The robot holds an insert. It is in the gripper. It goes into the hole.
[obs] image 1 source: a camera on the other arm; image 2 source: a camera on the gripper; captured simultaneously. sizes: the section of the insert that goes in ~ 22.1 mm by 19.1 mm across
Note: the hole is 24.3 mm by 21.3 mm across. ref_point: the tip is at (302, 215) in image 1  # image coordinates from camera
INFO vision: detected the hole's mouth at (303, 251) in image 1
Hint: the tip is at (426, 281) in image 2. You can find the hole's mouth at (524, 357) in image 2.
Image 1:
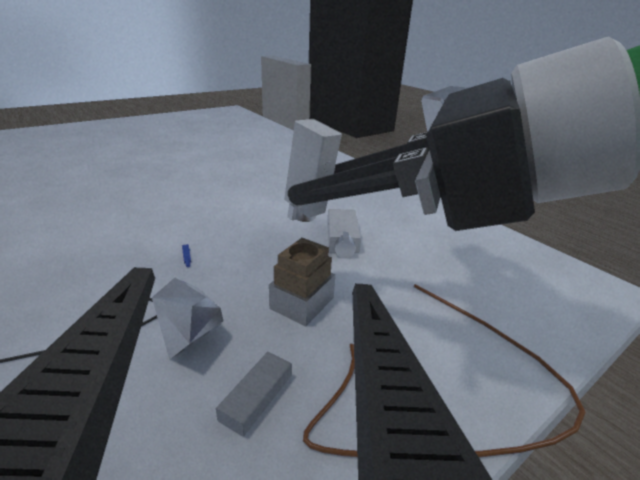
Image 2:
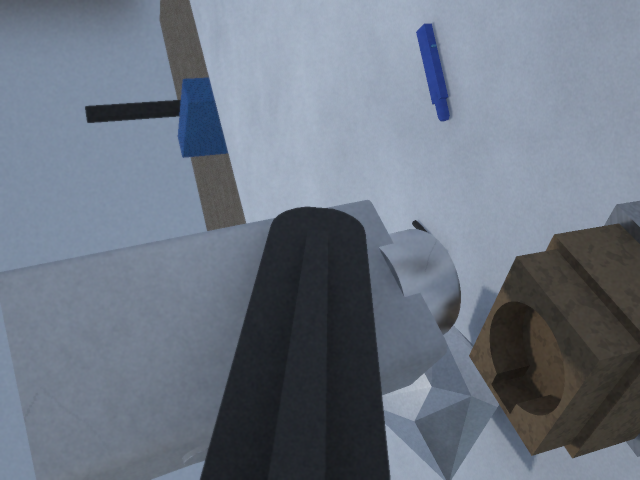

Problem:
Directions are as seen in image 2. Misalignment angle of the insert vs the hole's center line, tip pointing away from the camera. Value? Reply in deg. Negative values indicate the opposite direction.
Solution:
+6

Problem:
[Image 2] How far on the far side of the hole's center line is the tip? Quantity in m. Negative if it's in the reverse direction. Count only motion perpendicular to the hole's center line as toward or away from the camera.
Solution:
-0.006

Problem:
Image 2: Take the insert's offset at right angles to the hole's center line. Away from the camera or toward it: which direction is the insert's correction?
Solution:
Away from the camera.

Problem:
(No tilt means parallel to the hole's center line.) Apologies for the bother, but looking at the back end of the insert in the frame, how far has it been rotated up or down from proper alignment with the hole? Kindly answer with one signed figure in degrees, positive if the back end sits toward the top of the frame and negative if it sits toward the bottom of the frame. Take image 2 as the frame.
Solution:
-5°

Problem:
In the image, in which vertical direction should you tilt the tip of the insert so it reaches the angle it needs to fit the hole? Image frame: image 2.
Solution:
Down

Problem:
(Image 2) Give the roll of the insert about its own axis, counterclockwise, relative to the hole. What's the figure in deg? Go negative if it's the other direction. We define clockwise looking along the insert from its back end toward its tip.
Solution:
-16

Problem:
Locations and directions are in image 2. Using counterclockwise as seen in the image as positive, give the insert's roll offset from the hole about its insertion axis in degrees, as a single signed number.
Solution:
-16

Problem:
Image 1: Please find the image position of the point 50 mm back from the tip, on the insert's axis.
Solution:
(314, 149)

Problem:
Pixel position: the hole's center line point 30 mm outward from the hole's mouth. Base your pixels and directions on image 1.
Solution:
(304, 213)

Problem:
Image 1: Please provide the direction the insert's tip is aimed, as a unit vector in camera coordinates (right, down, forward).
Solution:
[-0.17, 0.82, 0.54]

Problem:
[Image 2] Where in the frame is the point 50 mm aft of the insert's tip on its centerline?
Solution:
(137, 362)

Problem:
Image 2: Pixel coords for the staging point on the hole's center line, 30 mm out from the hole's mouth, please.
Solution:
(379, 393)

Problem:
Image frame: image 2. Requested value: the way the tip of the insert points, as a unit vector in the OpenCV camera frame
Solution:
[0.88, -0.19, 0.44]

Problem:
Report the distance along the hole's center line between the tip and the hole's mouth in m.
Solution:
0.019 m

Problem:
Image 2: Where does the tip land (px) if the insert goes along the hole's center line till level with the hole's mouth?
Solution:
(517, 264)

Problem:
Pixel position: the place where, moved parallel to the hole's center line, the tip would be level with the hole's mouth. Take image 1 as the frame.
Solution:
(302, 238)
